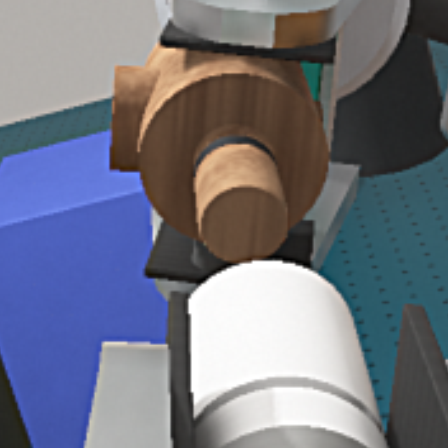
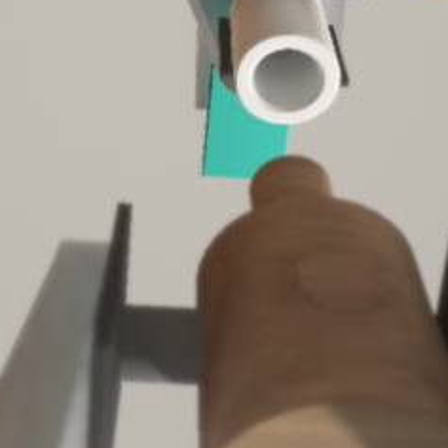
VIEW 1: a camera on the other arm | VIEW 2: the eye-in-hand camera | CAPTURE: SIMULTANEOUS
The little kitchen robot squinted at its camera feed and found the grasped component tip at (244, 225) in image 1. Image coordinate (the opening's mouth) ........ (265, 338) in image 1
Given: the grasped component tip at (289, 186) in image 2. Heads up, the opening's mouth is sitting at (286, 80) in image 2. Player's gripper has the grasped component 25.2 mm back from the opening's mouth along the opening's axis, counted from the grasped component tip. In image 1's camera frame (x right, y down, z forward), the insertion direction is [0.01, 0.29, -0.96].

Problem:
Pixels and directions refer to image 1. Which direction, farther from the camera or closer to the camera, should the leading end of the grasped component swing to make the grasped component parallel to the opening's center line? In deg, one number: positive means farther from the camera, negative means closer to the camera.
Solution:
-1
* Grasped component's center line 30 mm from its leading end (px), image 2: (325, 398)
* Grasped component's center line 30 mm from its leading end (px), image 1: (226, 117)
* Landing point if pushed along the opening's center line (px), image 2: (274, 80)

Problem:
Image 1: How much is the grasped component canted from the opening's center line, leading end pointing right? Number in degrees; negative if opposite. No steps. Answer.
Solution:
+1

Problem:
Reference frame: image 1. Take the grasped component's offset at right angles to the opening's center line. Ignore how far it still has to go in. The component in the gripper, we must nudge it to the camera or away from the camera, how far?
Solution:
To the camera, 1.7 mm.
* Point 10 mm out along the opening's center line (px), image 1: (256, 281)
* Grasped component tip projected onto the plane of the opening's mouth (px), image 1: (261, 357)
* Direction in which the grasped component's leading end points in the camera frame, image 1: [0.02, 0.31, -0.95]

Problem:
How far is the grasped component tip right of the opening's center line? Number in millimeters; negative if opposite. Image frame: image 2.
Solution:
-1.8

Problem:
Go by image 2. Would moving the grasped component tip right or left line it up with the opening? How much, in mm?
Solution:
Right, 1.8 mm
